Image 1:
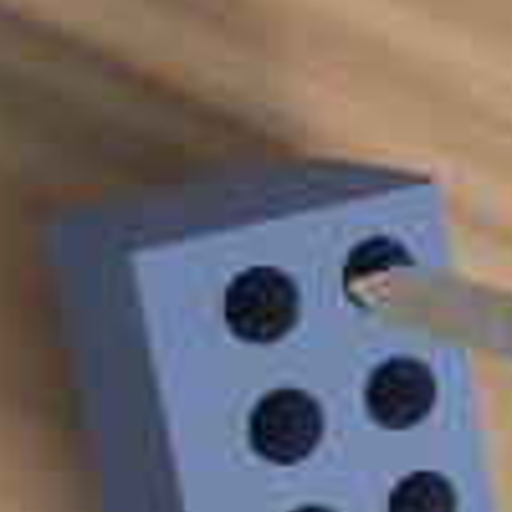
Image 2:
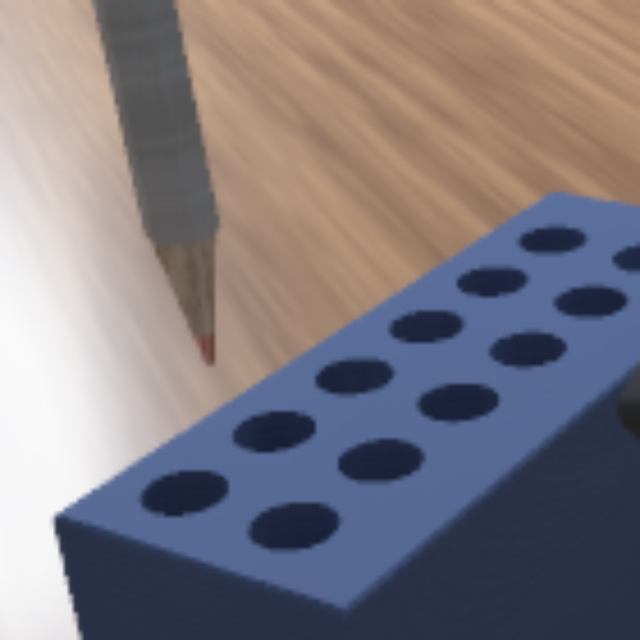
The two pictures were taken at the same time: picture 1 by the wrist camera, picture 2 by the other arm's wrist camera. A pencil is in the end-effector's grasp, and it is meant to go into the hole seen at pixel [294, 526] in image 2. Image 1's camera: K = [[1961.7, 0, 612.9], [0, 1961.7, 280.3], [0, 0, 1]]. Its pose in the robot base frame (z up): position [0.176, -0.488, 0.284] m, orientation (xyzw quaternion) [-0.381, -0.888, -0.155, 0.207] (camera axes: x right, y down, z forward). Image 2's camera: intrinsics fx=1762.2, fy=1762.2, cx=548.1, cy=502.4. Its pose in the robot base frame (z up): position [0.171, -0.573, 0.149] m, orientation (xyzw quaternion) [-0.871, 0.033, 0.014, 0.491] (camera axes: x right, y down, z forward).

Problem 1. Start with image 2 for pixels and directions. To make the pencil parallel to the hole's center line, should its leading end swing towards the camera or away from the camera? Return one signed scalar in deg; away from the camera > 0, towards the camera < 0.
+1
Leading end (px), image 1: (348, 284)
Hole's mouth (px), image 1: (262, 305)
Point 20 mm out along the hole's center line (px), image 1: (318, 326)
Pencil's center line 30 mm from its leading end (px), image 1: (463, 314)
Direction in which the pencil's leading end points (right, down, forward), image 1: [-0.52, -0.10, 0.85]
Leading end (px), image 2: (210, 363)
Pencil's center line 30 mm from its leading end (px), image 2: (151, 82)
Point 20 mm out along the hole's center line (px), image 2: (269, 365)
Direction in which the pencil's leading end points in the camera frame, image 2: [0.09, 0.86, 0.50]
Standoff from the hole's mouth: 21.2 mm
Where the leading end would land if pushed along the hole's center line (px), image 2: (240, 535)
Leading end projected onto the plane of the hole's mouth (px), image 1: (286, 264)
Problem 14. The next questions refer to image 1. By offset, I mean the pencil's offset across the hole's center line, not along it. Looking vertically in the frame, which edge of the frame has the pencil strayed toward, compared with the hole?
The top edge
